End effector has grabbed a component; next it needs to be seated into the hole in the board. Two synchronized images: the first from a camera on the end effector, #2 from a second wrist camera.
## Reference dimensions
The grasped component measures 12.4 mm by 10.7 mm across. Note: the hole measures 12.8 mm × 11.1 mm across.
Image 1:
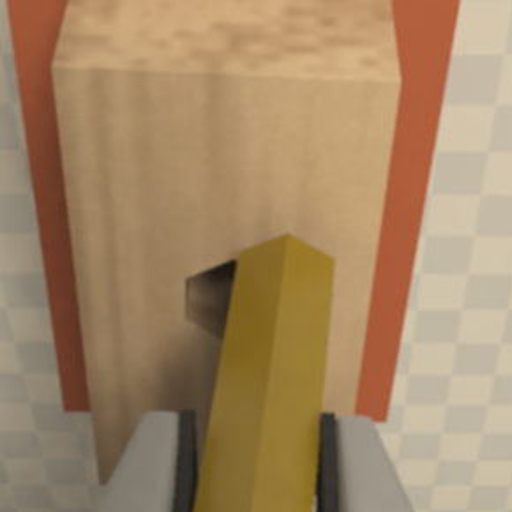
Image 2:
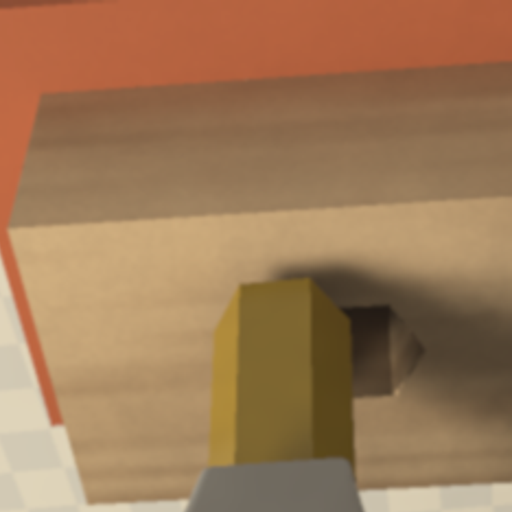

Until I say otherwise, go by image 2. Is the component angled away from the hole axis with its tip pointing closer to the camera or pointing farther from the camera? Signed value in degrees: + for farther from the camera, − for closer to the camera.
-5

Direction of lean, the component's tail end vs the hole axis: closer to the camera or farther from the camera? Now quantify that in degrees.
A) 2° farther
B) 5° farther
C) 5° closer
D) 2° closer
B

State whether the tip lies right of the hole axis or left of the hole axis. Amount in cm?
left, 0.69 cm

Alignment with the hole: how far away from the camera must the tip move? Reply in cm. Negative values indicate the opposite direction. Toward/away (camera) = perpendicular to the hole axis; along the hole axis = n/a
0.56

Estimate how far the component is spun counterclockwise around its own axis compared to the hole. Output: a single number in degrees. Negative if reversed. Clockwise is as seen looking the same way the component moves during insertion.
1
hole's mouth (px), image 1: (232, 303)
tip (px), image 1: (286, 276)
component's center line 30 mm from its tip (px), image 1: (260, 479)
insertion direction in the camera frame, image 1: [0.00, -0.76, 0.65]
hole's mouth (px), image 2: (357, 355)
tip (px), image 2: (281, 325)
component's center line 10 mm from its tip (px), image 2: (281, 407)
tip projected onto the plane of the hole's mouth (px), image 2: (282, 307)
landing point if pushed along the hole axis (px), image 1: (286, 261)
